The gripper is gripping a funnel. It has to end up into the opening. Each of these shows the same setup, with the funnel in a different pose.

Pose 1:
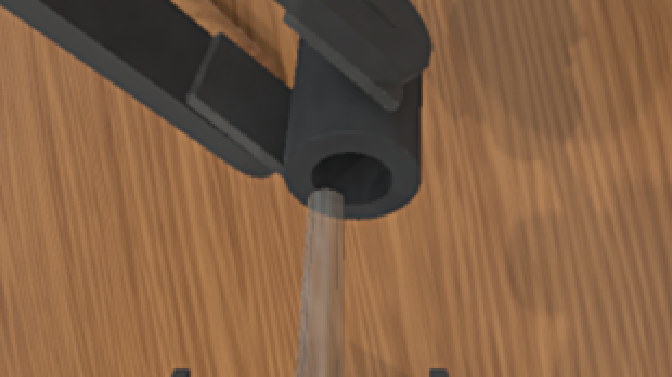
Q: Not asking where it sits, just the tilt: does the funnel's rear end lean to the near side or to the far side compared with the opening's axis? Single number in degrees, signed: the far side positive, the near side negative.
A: -0.2

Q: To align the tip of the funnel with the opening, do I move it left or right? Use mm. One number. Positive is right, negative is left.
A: 3.7

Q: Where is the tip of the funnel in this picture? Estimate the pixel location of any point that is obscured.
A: [326, 201]

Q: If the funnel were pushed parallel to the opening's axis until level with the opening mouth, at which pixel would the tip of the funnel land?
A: [329, 162]

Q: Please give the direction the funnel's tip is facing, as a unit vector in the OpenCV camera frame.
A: [0.04, -0.84, 0.54]

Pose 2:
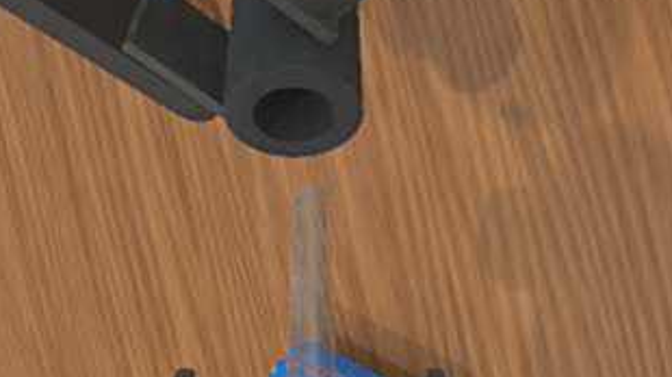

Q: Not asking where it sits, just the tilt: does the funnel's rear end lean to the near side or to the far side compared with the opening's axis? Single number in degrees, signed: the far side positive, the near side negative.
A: 0.1

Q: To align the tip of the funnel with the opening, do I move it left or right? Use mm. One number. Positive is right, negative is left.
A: -2.6

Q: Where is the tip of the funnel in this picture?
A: [310, 195]

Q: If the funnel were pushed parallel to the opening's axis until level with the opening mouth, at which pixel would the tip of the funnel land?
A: [310, 121]

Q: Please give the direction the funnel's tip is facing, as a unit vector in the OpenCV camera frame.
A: [0.00, -0.86, 0.51]

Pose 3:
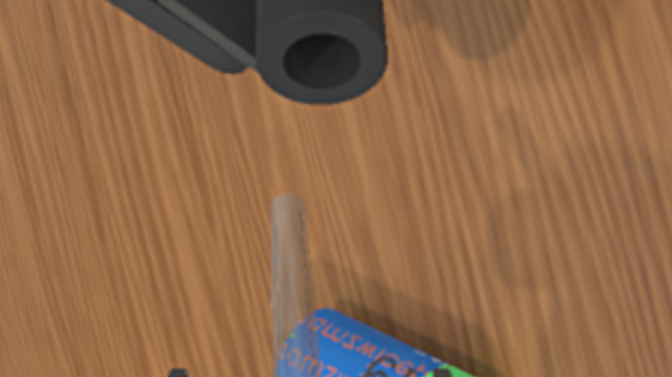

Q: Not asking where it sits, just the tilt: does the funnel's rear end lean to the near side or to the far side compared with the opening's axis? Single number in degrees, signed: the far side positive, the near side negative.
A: -2.9

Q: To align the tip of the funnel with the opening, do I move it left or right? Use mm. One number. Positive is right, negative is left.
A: 5.7

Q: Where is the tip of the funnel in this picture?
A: [288, 205]

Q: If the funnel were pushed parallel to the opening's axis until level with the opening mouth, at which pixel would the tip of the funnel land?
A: [287, 77]

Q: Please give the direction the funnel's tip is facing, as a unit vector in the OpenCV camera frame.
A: [-0.05, -0.82, 0.57]

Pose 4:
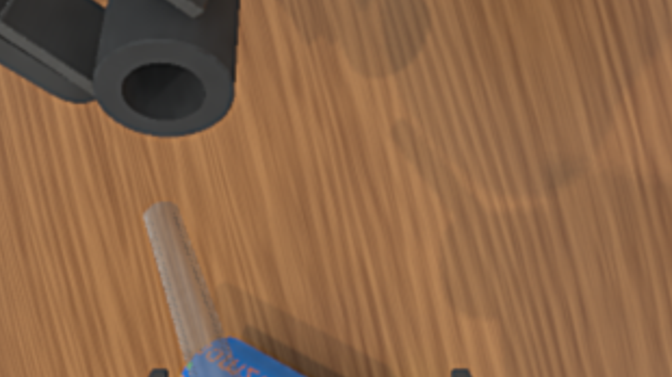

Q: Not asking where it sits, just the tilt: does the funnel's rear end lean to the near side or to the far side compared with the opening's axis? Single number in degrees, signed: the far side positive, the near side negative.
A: -5.7

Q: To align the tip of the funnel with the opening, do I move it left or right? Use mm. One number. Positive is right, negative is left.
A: -1.7

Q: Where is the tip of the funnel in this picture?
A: [161, 213]

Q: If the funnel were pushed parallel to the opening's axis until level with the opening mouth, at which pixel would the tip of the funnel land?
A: [169, 134]

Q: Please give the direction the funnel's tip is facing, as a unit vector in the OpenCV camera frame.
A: [-0.32, -0.79, 0.53]

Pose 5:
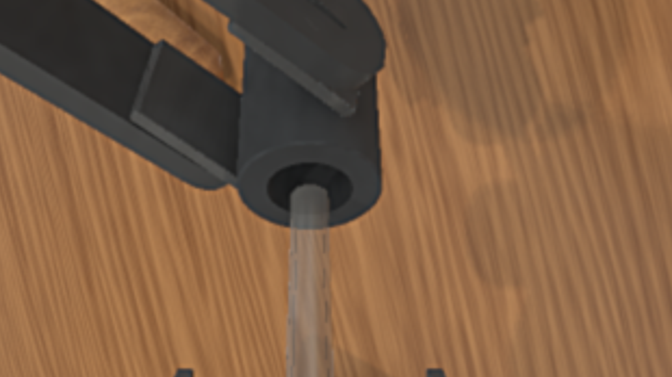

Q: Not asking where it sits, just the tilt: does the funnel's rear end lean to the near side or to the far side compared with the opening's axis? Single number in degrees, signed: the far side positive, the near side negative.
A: 0.0

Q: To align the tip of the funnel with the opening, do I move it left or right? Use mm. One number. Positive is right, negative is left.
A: 0.0

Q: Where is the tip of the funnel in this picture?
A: [309, 195]

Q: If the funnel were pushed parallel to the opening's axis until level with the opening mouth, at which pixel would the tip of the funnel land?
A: [309, 189]

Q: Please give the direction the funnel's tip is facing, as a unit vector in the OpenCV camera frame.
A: [0.00, -0.86, 0.51]

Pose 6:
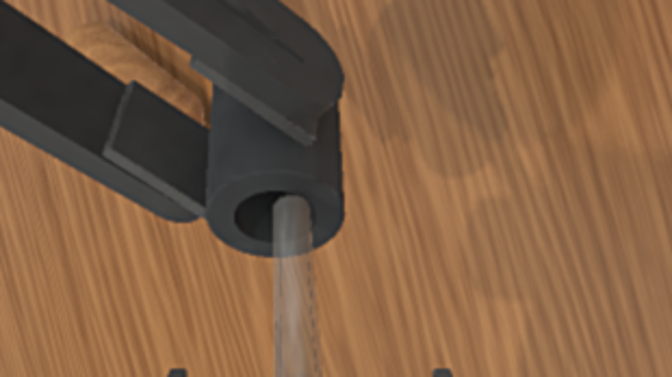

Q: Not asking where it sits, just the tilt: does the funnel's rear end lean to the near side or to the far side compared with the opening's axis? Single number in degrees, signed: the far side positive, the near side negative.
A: -1.8

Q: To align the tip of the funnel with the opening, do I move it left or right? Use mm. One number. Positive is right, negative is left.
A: -2.5

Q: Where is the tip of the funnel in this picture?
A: [291, 207]

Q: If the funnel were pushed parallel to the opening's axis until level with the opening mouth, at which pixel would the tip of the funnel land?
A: [291, 198]

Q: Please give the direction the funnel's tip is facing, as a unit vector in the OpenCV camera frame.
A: [-0.04, -0.81, 0.58]

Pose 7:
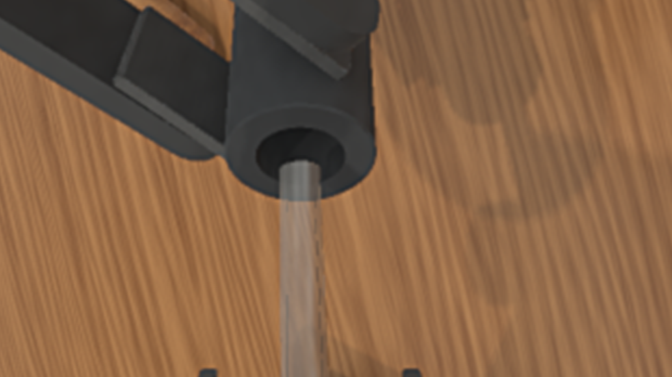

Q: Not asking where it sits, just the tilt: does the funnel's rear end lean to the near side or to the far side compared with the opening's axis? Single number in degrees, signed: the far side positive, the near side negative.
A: 16.9

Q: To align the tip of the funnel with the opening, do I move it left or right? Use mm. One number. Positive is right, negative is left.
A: 0.0

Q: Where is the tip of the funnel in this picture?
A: [300, 168]

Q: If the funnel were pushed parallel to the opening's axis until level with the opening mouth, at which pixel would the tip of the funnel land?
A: [300, 148]

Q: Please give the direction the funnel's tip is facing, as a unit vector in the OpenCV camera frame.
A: [-0.02, -0.97, 0.25]

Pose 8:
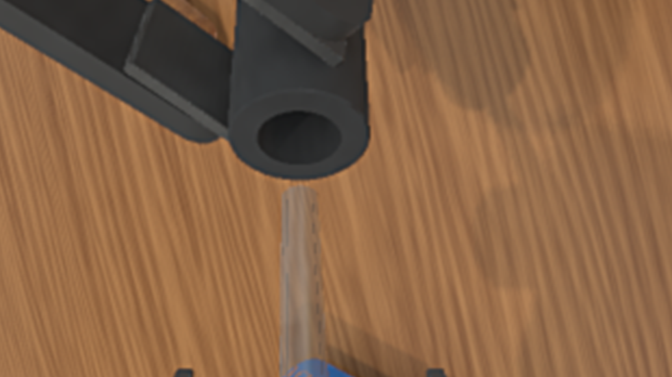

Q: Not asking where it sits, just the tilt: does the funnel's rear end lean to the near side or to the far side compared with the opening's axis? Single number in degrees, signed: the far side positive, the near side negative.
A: -0.3

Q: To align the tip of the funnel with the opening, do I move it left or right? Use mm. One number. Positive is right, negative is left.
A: -0.2

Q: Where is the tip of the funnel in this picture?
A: [299, 196]

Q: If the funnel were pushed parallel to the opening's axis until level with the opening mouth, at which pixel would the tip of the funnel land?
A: [300, 146]

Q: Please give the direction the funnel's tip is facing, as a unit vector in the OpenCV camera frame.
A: [-0.02, -0.86, 0.51]
